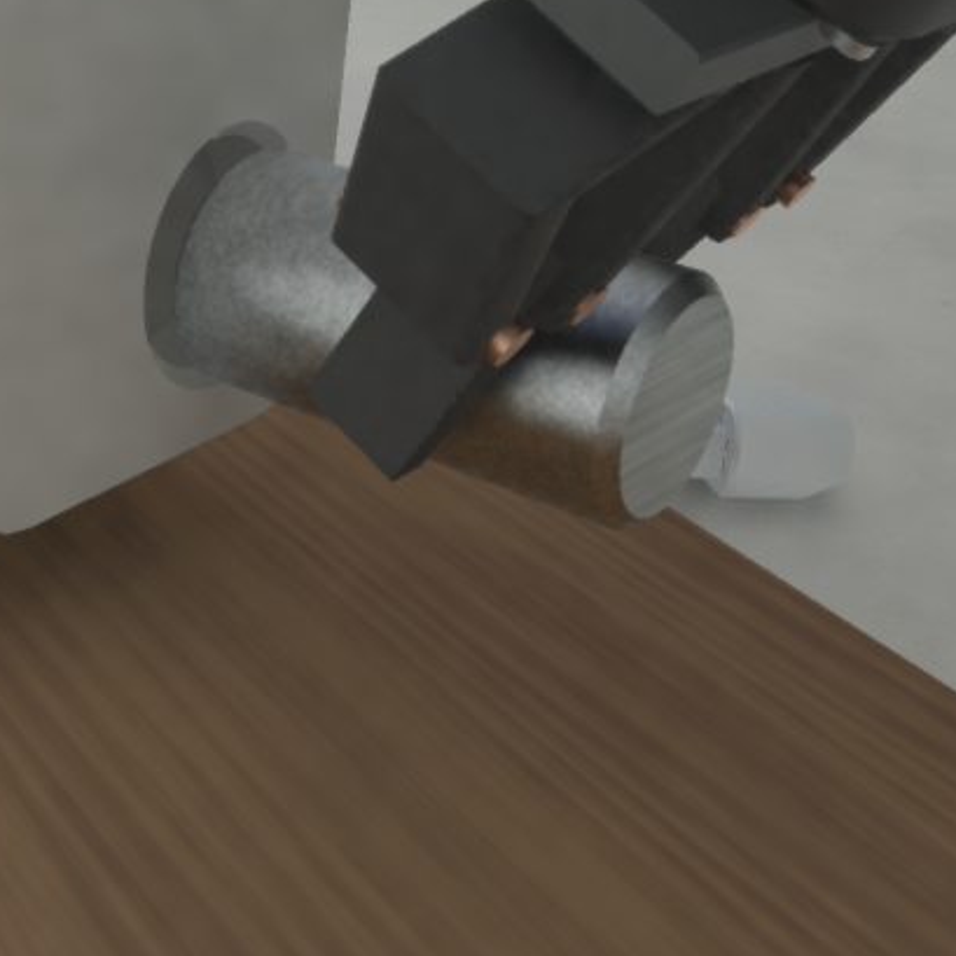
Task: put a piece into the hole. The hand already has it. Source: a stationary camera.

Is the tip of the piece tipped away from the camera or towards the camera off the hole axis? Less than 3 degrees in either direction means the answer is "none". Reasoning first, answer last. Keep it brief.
If it were straight, the piece would be seen about 59° from end-on
It's seen about 57° from end-on
Its tail end leans 59 - 57 = 2° towards the camera, so its tip points away from the camera
Answer: none
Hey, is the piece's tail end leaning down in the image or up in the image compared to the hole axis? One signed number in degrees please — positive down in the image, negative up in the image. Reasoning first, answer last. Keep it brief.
Tip at [237, 260]
50 mm back along its center line: [628, 391]
If it were straight, that would be at [639, 378]
The difference has a component of 15.8 px down in the image
At about 9.87 px/mm, that's 15.8 / 9.87 = 1.6 mm
Its tail end leans asin(1.6 / 50) = 2° that way, so its tip points up in the image
Answer: +2
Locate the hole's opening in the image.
[226, 256]
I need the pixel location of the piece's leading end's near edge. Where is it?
[181, 244]
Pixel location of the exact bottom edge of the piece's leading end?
[205, 356]
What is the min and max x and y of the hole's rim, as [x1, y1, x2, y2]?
[154, 138, 293, 371]
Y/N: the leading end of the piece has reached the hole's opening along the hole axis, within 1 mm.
Yes
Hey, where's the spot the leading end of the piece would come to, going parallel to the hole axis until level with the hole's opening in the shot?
[231, 259]
